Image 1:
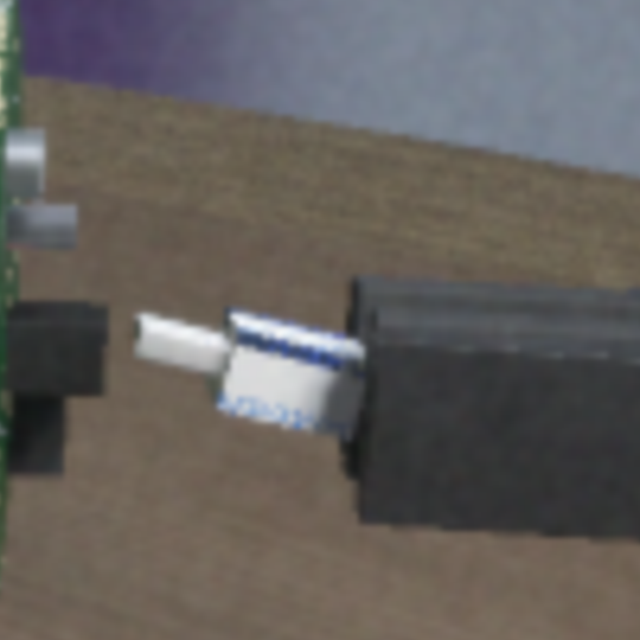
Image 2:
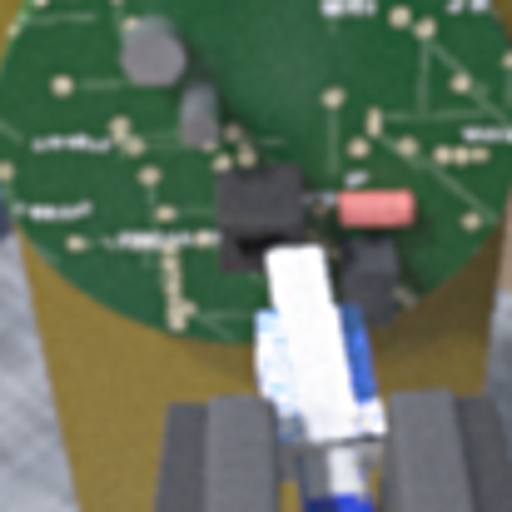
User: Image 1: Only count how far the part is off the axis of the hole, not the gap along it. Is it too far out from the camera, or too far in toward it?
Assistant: Too far out from the camera, 4 mm.

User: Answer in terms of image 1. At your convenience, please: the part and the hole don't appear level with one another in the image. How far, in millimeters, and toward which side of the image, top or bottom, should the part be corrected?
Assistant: Toward the bottom, 2 mm

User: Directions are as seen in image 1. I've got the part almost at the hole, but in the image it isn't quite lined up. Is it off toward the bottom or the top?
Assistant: top

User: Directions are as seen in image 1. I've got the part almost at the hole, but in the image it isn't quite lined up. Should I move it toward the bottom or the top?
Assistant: bottom

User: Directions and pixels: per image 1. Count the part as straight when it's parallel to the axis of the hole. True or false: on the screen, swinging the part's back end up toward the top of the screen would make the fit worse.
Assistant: False

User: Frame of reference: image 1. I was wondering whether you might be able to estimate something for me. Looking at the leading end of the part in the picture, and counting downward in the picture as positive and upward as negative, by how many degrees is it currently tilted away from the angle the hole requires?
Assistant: -11°

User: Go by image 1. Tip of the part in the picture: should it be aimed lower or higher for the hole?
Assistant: lower

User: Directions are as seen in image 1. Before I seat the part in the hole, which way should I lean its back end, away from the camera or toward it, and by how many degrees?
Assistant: Toward the camera, by 9 degrees.

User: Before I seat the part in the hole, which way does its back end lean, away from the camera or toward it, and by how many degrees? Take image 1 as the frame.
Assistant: Away from the camera, by 9 degrees.

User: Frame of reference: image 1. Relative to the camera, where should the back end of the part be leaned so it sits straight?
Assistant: Toward the camera
